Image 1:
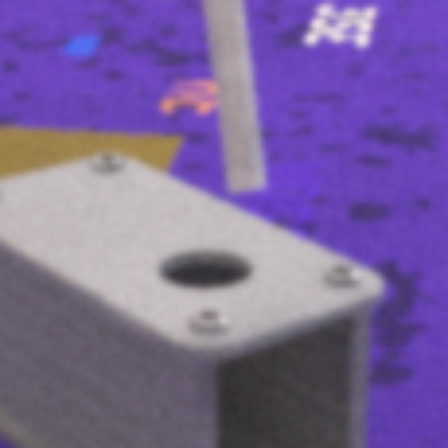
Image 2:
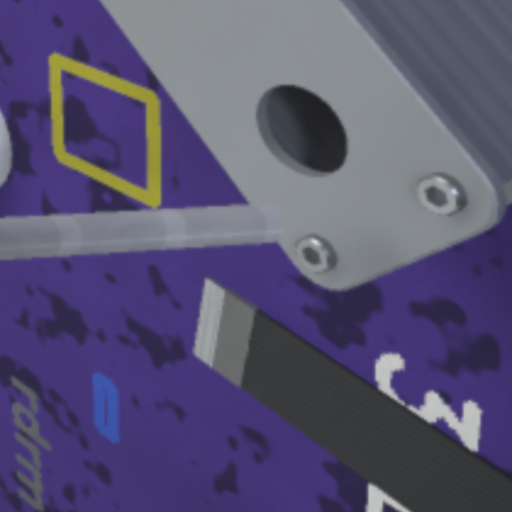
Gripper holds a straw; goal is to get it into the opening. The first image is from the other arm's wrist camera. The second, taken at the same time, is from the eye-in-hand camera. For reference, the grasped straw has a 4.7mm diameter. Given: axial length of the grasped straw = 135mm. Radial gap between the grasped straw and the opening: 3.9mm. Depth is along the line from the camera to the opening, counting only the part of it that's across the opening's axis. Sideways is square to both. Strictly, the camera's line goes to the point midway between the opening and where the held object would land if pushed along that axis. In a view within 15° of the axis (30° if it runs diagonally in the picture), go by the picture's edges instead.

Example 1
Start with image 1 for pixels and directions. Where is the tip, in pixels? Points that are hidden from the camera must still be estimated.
(247, 189)

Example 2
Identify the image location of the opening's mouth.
(205, 269)

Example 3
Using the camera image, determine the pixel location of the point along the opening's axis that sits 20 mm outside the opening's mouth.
(205, 124)

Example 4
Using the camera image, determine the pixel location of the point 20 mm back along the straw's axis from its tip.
(226, 28)

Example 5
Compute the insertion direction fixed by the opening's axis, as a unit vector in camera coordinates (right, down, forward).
[-0.03, 0.92, 0.39]

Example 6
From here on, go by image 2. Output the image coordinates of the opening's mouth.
(300, 130)

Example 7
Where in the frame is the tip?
(268, 223)

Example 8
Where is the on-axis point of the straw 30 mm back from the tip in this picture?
(54, 235)

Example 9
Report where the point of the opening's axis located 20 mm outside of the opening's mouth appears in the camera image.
(186, 184)

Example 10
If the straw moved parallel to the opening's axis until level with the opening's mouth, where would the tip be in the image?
(344, 184)

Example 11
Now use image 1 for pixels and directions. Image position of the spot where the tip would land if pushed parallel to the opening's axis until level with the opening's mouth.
(246, 288)

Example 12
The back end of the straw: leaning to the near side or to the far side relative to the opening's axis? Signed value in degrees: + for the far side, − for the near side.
16

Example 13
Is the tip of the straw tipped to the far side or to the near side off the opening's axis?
near side

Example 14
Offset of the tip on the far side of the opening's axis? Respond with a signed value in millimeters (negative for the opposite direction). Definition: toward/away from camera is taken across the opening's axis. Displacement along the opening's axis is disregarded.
-6

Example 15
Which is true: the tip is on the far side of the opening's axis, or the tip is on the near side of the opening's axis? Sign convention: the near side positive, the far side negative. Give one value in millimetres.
6

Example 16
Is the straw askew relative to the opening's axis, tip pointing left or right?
right

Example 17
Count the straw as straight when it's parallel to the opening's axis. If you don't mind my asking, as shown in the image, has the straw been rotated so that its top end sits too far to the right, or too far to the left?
Its top end sits 8° too far to the left.

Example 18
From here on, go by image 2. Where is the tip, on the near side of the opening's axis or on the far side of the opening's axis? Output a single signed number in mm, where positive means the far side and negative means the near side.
-1

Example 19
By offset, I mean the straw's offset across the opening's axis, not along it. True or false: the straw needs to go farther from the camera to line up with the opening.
True
